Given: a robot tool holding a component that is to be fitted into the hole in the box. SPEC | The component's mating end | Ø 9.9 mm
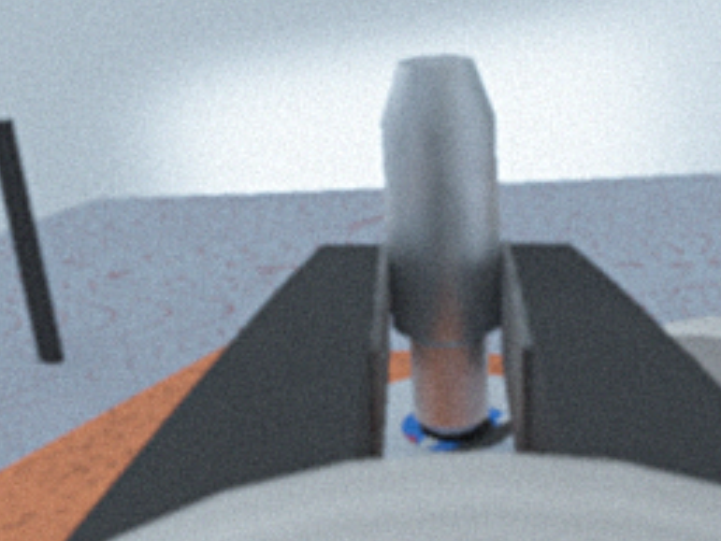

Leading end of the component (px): (451, 421)
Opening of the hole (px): (457, 426)
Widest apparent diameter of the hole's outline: 76 px
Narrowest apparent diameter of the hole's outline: 34 px
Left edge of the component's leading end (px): (425, 422)
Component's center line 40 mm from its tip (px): (438, 120)
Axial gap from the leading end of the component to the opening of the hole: 3.3 mm
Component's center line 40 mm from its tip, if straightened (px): (446, 120)
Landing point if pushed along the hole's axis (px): (451, 443)

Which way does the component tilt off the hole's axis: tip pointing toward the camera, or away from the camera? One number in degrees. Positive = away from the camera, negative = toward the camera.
-0.1

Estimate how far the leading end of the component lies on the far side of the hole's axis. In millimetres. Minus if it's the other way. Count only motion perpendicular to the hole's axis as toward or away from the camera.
-5.0

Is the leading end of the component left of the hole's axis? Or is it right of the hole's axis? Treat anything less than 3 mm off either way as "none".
none

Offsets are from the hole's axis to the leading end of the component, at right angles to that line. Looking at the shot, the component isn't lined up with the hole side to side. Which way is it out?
Left
